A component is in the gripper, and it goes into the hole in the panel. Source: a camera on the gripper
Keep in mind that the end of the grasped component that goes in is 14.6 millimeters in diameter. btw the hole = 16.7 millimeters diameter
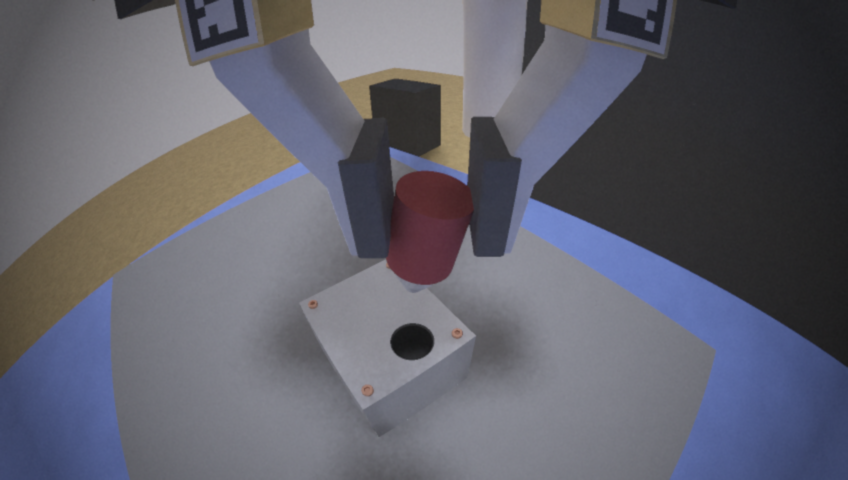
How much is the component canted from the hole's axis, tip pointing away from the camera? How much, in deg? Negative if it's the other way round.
4

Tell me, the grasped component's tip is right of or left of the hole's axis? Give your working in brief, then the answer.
Tip at [412, 285], hole at [412, 341]
Gap along the axis ≈ 33.8 mm
Pushed straight in, it lands at [417, 340]
Its miss has a component of 4.8 px right
Scale that way ≈ 2.46 px/mm
Offset = 4.8 / 2.46 = 2.0 mm
Answer: Right

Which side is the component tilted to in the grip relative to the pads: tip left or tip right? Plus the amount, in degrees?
Left, 12°

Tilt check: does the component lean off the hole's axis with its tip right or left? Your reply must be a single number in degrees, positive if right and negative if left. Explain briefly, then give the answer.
Tip at [412, 285]
30 mm back along its center line: [430, 214]
If it were straight, that would be at [407, 210]
The difference has a component of 22.6 px right
At about 3.79 px/mm, that's 22.6 / 3.79 = 6.0 mm
Its upper end leans asin(6.0 / 30) = 12° that way, so its tip points left
Answer: -12
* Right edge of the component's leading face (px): [421, 286]
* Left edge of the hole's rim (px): [391, 342]
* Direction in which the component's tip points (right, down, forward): [-0.18, 0.72, 0.67]
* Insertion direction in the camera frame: [0.02, 0.76, 0.65]
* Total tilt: 12°
